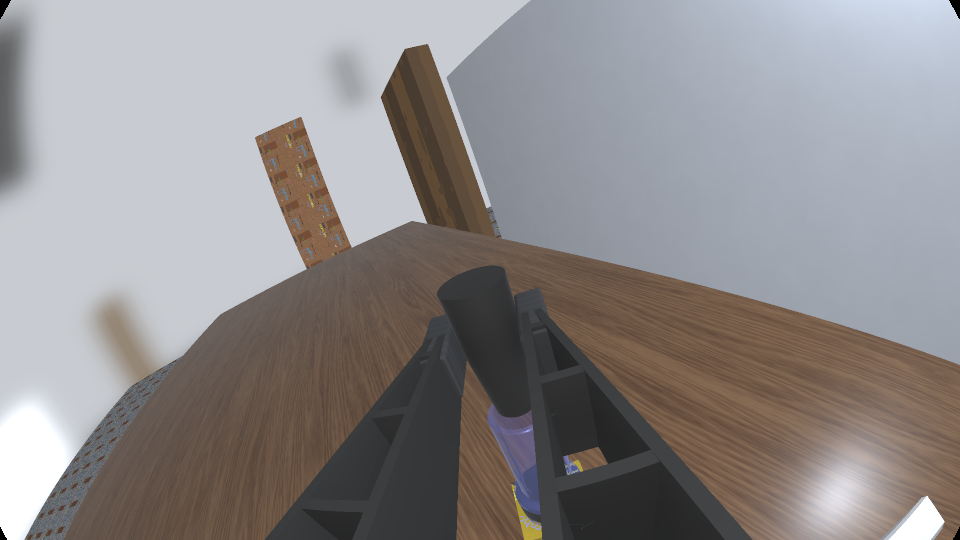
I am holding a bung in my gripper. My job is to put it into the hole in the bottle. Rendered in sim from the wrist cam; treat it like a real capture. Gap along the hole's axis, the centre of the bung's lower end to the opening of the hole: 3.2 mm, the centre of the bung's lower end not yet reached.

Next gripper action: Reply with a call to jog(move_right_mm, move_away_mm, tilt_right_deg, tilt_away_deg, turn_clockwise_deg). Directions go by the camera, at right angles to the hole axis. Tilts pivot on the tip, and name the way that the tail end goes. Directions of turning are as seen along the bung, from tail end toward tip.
jog(0.0, 0.0, 0, 0, 0)
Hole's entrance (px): (518,408)
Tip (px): (516,402)
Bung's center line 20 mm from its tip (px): (498,354)
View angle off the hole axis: 47°
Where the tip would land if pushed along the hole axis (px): (518,408)
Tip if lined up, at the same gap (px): (516,402)
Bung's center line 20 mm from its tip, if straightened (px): (498,354)
